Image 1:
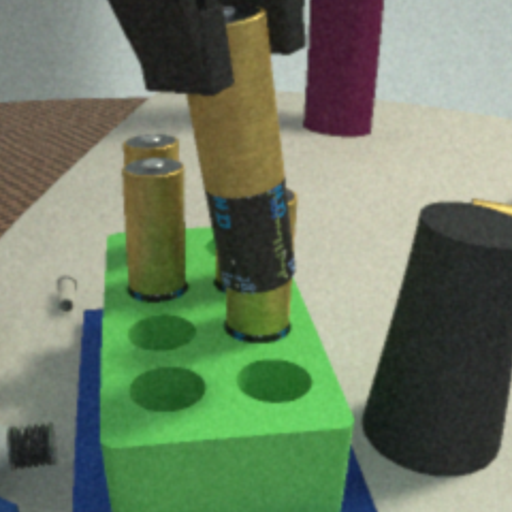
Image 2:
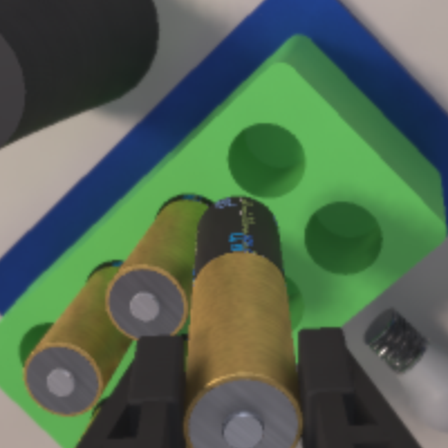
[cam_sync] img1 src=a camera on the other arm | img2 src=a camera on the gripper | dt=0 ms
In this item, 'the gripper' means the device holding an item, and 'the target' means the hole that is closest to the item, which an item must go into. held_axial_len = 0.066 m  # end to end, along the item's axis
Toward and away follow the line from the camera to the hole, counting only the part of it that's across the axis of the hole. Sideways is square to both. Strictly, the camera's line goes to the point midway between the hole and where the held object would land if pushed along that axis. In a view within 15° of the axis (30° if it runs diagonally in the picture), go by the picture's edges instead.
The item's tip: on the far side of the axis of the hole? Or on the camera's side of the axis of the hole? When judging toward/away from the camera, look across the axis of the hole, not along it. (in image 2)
Far side
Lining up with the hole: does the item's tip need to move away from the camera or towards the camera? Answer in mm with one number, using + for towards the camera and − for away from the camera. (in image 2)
8
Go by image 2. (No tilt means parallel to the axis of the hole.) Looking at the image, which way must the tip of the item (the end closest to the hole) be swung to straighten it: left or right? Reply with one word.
right
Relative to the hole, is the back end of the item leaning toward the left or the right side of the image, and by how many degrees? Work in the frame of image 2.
Toward the right side, 11.7 degrees
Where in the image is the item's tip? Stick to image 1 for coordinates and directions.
x=258, y=273
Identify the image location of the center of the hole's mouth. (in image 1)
x=274, y=380
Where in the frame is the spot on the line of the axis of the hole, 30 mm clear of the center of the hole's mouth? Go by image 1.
x=279, y=277
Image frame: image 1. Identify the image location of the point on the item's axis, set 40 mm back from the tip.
x=235, y=124
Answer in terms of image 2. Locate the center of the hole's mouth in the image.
x=266, y=161
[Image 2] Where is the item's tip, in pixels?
x=237, y=233
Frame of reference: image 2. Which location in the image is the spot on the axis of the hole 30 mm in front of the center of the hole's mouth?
x=245, y=204
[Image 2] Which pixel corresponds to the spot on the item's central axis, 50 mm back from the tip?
x=241, y=367
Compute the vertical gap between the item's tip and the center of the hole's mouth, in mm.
28 mm
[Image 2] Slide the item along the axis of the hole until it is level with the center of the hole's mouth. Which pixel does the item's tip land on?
x=258, y=189
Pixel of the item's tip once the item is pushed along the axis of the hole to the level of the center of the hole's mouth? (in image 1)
x=255, y=366
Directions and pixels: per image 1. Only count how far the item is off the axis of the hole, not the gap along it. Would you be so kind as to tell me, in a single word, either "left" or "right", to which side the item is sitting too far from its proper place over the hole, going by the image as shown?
left
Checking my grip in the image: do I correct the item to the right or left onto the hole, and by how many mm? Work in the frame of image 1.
Right, 5 mm
